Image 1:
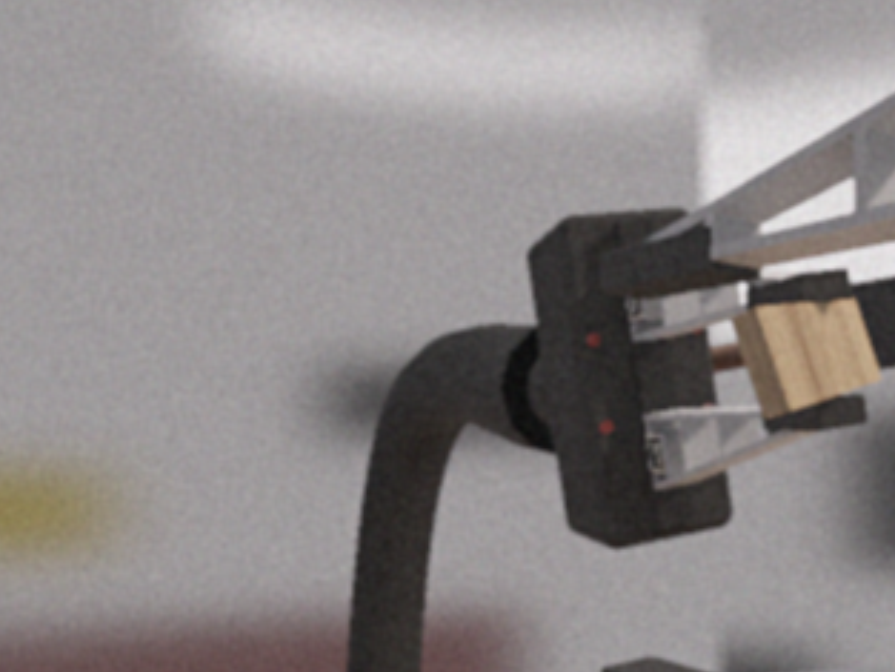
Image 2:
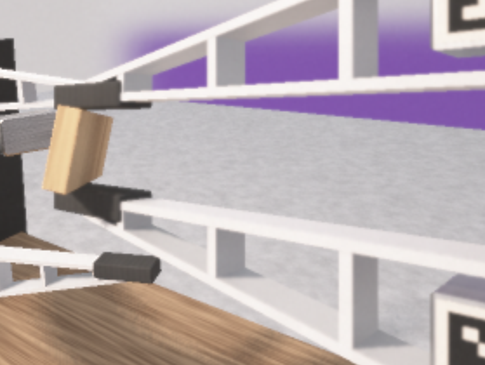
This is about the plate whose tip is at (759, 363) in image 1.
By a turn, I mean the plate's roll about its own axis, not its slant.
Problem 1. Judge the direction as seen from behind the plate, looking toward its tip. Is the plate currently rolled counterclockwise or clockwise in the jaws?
Clockwise
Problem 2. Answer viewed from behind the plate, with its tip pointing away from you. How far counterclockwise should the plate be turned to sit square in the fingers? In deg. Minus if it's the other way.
+11
